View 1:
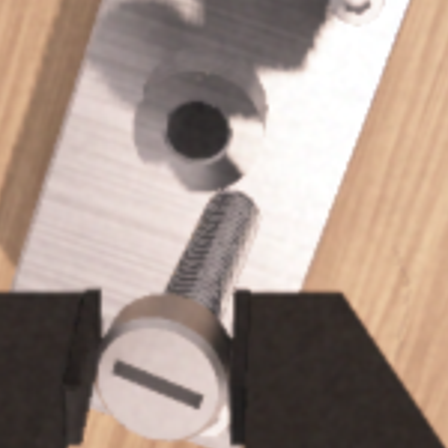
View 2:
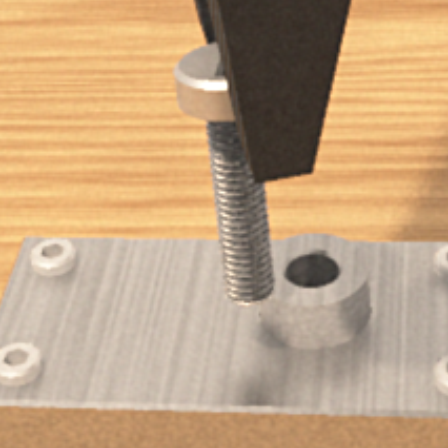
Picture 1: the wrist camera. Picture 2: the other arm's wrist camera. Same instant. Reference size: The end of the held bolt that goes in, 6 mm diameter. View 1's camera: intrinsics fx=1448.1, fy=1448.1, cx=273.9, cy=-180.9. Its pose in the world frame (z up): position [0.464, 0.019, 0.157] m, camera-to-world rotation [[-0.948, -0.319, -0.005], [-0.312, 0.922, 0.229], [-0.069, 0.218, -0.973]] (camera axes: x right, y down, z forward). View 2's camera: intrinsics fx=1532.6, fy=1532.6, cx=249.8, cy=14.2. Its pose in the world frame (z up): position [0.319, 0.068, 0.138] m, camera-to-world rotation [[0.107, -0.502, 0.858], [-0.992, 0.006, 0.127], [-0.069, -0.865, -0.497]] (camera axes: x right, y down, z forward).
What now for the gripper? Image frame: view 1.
Tilt the held bolt's back end 7° right, pivoting on its leading end. Shift the held bolt 5.5 mm left and 7.2 mm closer to the camera. Then push it straight in.
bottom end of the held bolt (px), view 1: [233, 214]
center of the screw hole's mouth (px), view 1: [197, 132]
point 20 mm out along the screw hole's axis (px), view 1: [170, 230]
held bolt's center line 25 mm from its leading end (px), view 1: [171, 353]
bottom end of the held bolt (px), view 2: [250, 292]
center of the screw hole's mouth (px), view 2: [312, 268]
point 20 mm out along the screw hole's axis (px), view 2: [303, 128]
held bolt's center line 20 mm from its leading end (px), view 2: [234, 138]
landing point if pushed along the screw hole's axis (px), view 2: [251, 301]
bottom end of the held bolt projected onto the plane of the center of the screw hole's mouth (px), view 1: [234, 208]
